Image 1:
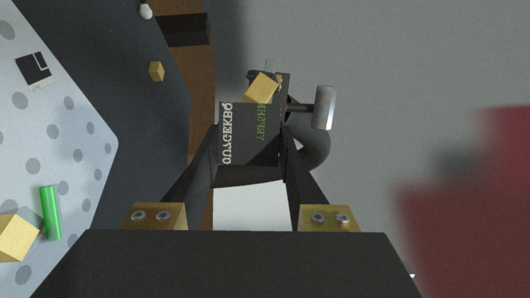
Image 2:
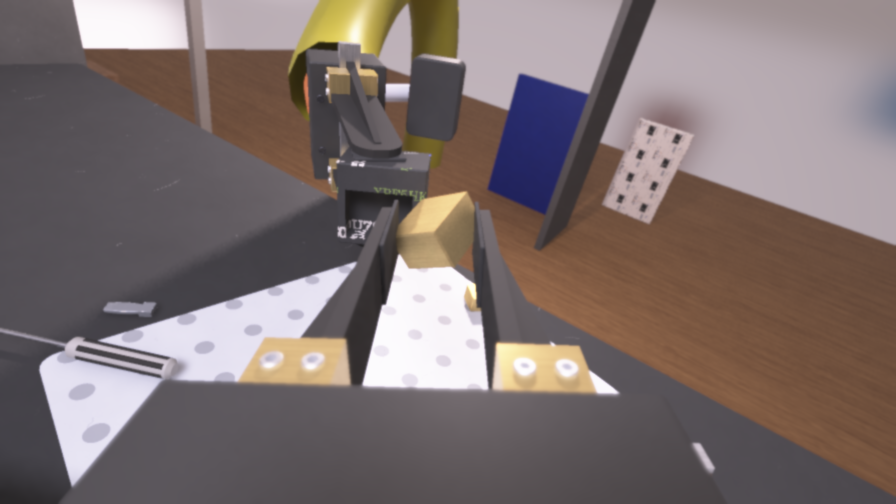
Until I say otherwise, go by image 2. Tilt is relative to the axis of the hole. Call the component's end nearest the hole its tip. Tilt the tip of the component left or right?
Left

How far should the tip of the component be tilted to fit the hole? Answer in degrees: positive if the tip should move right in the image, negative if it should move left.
-22.8°

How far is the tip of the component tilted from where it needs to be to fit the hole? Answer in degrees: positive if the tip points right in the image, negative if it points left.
+22.8°

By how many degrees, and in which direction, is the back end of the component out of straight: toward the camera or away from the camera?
23.1°, away from the camera

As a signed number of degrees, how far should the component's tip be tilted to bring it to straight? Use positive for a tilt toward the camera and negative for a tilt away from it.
-23.1°

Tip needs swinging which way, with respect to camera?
Away from the camera.

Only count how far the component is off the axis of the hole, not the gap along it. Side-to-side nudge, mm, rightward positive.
-31.4 mm

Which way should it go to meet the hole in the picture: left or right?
Left

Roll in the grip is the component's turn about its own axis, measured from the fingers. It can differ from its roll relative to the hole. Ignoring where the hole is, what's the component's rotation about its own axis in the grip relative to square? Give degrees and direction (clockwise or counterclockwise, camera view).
30.3° counterclockwise

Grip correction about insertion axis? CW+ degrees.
+30.3°

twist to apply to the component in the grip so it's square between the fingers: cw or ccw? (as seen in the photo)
cw

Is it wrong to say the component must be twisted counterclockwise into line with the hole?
Yes

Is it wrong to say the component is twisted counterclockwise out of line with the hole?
No

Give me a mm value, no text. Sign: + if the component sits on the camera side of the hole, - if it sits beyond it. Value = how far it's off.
13.1

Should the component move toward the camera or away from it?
away
